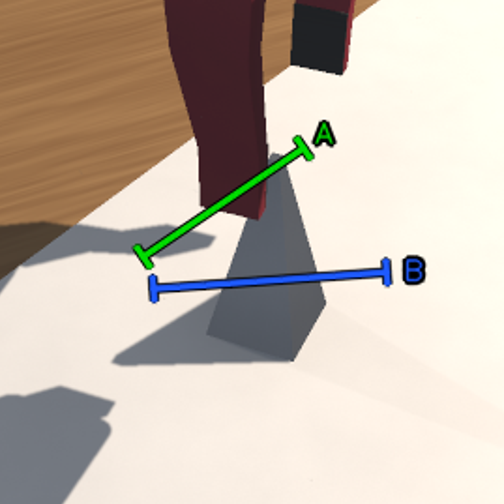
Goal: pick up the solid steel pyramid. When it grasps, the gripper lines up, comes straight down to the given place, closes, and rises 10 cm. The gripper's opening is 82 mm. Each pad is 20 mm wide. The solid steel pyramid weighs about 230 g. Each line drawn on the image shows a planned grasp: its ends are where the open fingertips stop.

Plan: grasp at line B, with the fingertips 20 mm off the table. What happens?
It's held firmly, and lifts cleanly.
